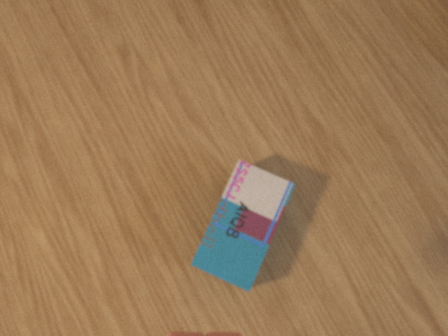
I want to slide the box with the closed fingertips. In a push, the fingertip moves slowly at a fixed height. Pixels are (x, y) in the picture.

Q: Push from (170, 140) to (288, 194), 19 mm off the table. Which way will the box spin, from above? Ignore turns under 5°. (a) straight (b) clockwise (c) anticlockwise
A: b
